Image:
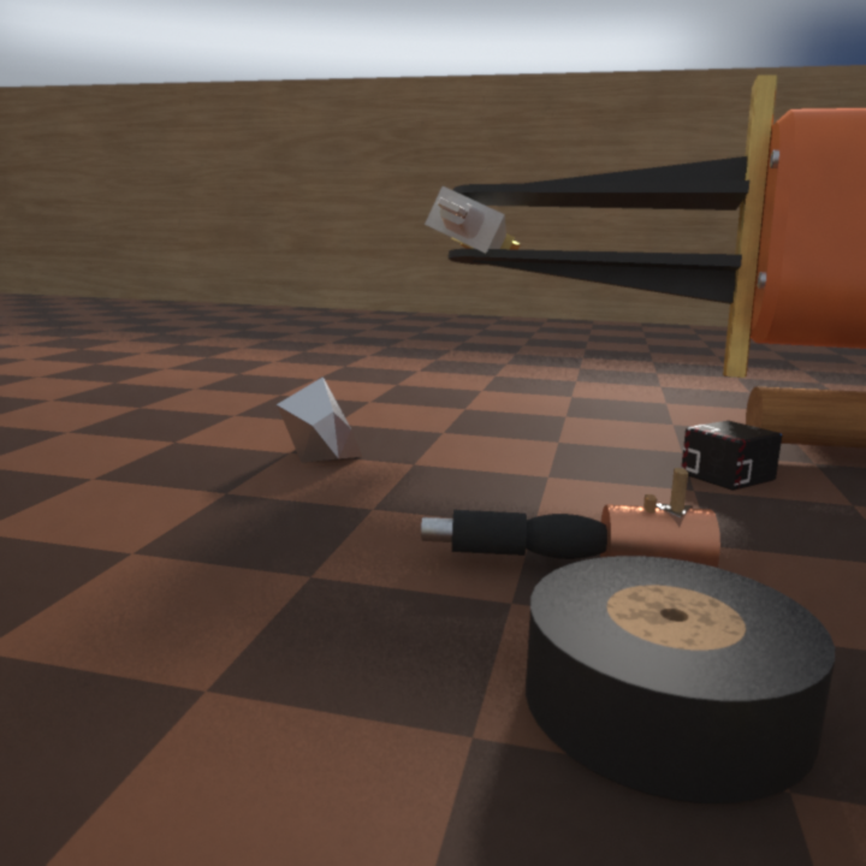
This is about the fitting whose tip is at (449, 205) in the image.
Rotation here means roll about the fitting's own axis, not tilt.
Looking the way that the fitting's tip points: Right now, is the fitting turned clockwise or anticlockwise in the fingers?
anticlockwise

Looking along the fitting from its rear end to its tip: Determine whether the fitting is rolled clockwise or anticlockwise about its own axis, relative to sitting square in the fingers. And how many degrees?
anticlockwise, 23°

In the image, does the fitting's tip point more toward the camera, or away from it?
toward

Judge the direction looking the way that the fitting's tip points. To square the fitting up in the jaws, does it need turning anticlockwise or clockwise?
clockwise

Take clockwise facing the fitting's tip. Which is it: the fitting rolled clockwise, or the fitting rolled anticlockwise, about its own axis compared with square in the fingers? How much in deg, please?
clockwise, 23°
